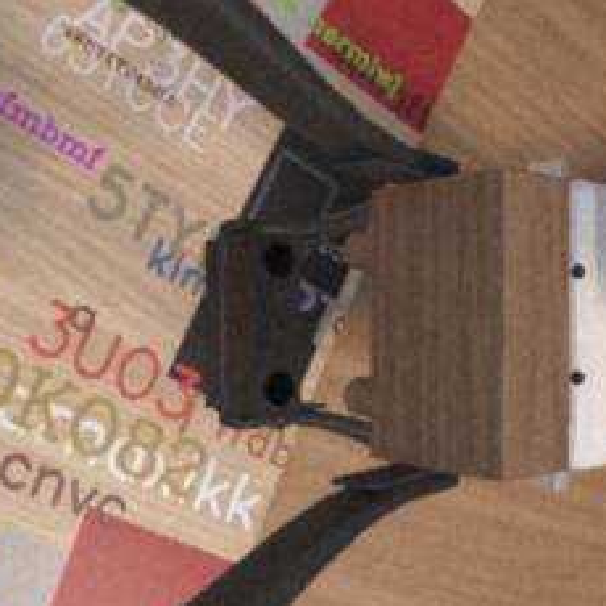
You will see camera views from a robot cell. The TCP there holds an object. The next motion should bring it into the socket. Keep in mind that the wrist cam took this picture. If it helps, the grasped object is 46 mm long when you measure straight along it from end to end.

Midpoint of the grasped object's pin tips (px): (357, 323)
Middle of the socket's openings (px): (279, 323)
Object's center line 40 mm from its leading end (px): (510, 324)
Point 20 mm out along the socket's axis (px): (332, 323)
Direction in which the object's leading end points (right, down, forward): [-0.70, -0.03, 0.71]
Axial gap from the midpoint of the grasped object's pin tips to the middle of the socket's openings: 28.5 mm
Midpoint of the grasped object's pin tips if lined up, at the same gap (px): (357, 323)
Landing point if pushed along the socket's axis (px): (279, 323)
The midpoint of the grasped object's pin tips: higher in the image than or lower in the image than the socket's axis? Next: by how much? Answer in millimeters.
0.0 mm
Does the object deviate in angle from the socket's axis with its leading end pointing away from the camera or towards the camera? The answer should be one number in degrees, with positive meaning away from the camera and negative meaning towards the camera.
0
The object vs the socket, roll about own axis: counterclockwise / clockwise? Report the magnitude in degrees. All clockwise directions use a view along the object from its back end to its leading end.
0 degrees
